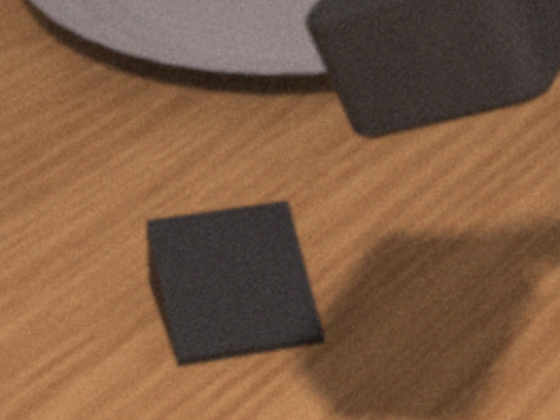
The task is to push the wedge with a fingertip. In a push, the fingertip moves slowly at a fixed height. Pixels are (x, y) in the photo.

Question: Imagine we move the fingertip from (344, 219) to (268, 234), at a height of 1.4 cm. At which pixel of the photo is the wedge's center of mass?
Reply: (229, 280)

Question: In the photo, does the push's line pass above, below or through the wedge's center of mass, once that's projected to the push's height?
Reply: Above it

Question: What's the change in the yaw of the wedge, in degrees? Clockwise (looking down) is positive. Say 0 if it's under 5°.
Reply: -19
